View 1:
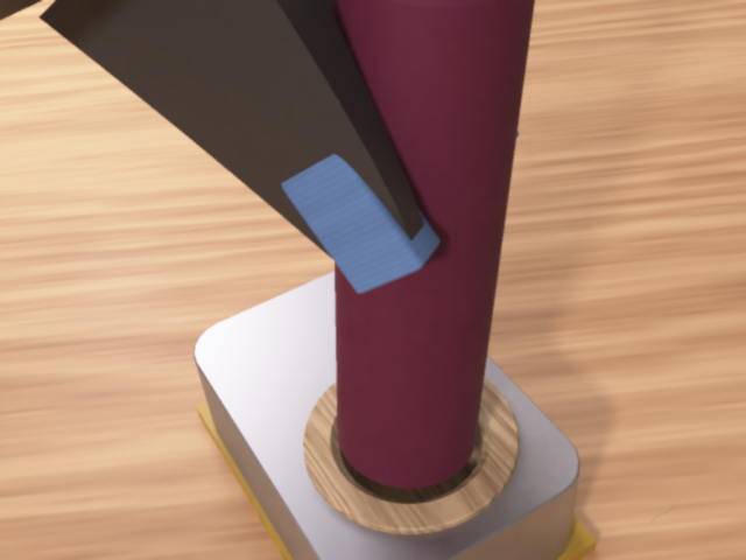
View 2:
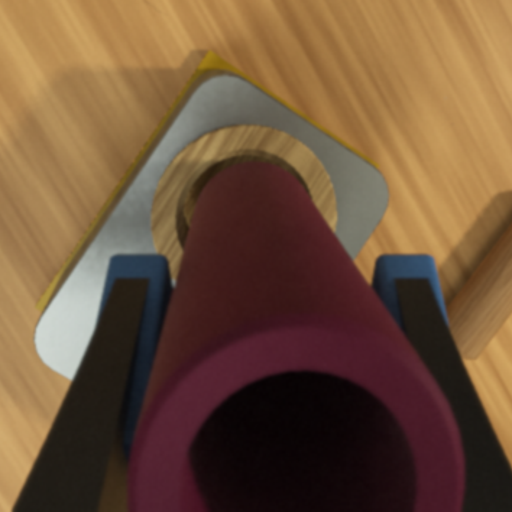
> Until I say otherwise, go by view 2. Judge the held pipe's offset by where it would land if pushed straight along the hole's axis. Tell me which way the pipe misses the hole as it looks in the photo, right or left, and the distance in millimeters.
Right, 1.7 millimeters

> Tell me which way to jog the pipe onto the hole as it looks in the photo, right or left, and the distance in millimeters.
Left, 1.7 millimeters

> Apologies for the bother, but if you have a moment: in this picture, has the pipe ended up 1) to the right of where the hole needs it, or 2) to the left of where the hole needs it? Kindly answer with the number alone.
1

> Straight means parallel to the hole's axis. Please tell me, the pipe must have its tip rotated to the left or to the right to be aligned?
To the left.

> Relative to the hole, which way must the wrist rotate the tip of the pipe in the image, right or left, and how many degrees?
Left, 3 degrees

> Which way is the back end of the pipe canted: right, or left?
It's canted left.

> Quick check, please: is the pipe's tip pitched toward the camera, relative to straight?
No

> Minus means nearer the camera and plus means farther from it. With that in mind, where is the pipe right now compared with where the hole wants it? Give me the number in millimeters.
+0.6 mm
